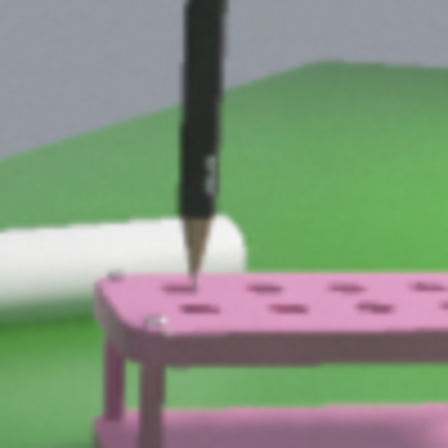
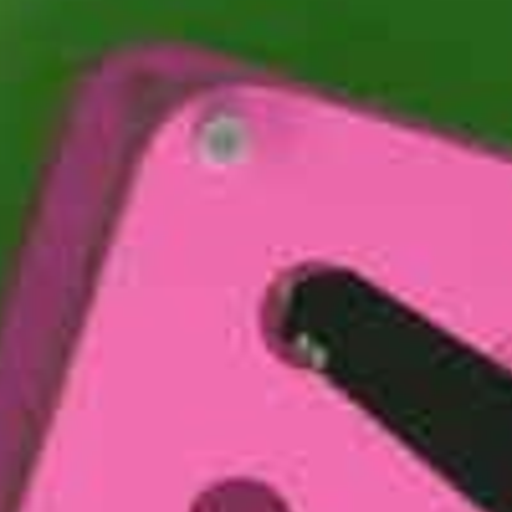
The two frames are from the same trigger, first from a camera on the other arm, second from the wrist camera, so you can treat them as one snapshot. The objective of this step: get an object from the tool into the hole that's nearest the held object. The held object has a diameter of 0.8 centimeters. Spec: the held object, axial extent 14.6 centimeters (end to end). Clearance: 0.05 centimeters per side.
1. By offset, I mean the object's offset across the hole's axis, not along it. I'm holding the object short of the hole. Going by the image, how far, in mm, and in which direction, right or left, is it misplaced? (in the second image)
4 mm, left
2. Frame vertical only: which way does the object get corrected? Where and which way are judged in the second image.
Toward the bottom
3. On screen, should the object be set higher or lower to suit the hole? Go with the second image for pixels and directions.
lower
